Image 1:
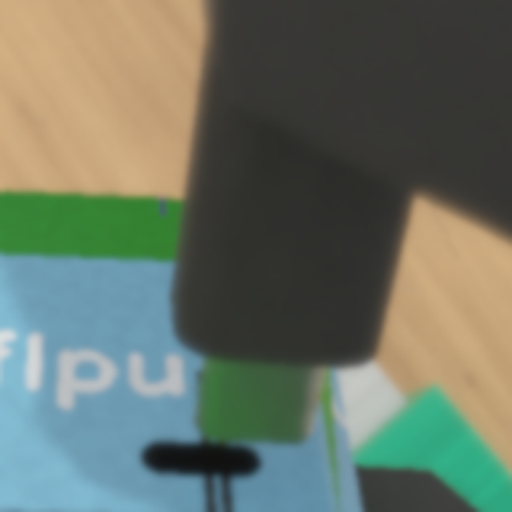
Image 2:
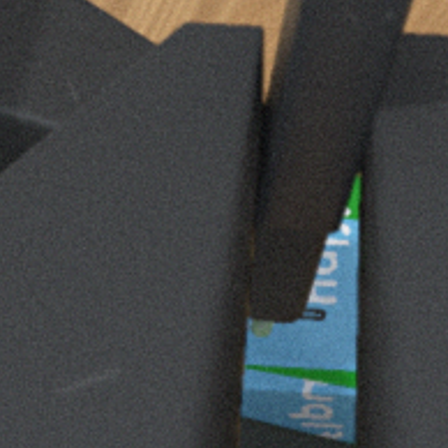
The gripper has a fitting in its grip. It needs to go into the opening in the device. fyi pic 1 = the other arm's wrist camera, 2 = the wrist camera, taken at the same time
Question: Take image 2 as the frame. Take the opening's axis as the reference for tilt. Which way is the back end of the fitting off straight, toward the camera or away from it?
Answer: Toward the camera, by 3°.
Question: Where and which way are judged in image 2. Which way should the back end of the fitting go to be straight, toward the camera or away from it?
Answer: Away from the camera, by 3°.
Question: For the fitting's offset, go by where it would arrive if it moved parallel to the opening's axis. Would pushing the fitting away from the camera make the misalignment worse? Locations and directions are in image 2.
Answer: No
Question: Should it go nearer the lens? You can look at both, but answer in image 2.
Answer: No
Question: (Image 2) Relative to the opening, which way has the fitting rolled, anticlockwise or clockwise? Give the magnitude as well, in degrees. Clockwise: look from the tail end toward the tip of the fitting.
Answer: 0 deg
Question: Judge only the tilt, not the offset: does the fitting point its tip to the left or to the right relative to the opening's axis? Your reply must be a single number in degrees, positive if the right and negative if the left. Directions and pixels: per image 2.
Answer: -8
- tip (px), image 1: [252, 429]
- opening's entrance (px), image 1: [200, 459]
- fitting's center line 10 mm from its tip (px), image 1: [290, 223]
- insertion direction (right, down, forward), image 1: [-0.05, 0.74, 0.68]
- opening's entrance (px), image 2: [264, 305]
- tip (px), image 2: [262, 312]
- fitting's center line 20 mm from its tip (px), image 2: [298, 174]
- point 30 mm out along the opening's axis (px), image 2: [265, 69]
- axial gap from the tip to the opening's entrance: 1.9 mm
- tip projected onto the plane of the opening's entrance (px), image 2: [262, 324]
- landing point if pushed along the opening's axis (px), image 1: [246, 461]
